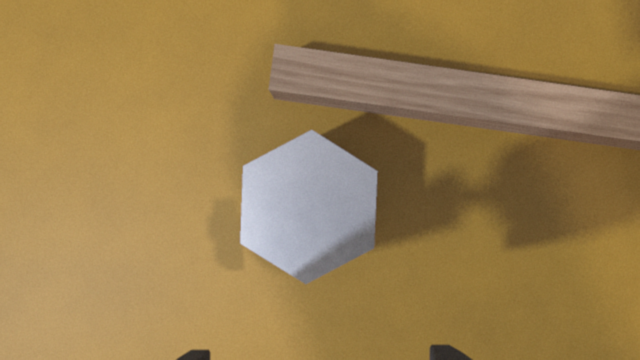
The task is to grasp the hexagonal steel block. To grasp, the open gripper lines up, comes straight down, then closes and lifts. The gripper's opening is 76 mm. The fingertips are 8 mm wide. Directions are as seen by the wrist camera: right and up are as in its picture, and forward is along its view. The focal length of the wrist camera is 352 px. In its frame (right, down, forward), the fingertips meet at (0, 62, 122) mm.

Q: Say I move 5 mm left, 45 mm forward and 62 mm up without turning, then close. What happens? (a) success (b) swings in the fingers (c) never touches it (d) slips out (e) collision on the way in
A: a
